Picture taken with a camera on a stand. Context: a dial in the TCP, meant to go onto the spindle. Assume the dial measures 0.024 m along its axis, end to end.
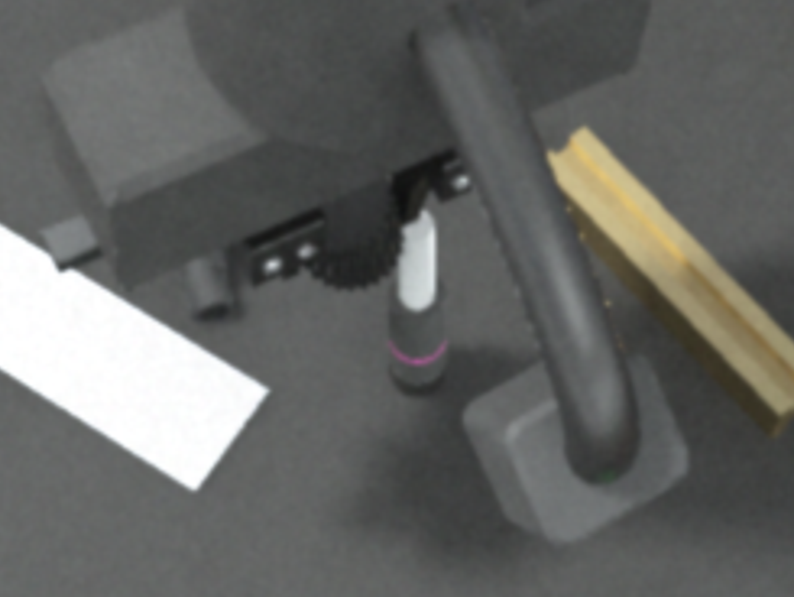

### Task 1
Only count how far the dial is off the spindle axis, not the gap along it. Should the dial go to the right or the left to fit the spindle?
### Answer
It should go to the right.
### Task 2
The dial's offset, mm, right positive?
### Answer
-15.1 mm
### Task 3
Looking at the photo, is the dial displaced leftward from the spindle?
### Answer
Yes
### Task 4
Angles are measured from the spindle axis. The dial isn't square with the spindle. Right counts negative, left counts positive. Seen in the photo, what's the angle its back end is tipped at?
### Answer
6.3°
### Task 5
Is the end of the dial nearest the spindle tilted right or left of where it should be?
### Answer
right
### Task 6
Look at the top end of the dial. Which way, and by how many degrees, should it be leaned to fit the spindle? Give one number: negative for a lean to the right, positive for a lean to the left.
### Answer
-6.3°
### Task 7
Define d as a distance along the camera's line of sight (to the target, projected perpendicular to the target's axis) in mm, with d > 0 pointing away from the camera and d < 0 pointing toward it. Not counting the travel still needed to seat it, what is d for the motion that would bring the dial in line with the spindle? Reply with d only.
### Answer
5.6
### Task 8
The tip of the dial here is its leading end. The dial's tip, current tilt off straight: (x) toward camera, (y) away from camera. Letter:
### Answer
y
